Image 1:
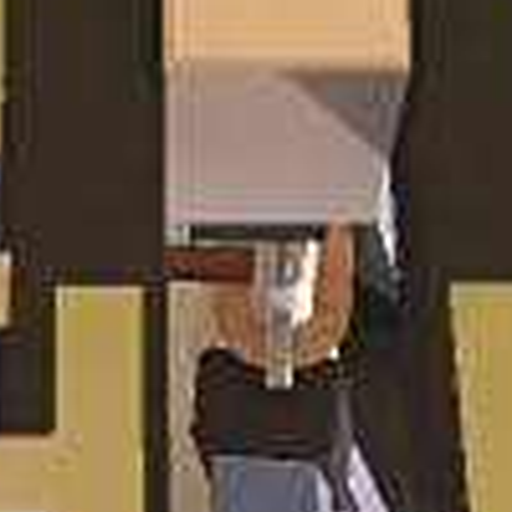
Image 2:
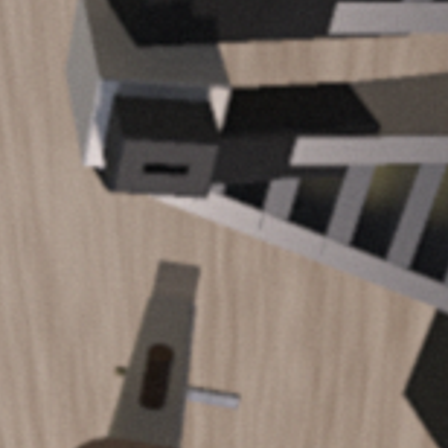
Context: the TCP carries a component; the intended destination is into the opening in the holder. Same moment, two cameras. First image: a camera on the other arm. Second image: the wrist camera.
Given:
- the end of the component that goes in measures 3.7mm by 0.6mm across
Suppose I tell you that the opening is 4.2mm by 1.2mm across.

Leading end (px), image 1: [282, 237]
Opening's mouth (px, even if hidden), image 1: [255, 151]
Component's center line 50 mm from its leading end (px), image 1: [283, 303]
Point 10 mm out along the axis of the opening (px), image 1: [246, 226]
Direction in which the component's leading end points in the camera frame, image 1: [-0.05, -0.13, -0.99]
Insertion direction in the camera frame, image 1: [0.00, -0.38, -0.92]
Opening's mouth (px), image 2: [165, 169]
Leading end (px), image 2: [179, 265]
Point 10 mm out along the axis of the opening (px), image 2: [181, 236]
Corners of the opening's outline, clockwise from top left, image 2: [143, 162], [190, 165], [187, 176], [141, 173]
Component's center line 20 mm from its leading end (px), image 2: [147, 424]
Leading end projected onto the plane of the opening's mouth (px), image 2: [161, 187]
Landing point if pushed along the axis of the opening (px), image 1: [296, 150]
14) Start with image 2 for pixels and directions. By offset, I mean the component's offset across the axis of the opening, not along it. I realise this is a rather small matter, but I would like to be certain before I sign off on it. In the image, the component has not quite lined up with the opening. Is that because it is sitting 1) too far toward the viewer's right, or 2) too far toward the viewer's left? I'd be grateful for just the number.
2
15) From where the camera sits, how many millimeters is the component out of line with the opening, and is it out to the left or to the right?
0.7 mm, to the left
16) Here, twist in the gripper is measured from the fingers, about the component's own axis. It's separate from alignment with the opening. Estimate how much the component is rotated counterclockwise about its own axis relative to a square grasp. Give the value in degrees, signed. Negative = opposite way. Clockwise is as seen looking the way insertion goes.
-3
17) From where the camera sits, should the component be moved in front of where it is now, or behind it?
in front
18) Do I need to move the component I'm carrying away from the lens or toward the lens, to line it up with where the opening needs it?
I need to move it toward the lens.
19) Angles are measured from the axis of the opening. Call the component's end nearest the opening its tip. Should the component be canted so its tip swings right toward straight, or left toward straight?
Left
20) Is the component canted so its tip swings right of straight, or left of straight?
Right
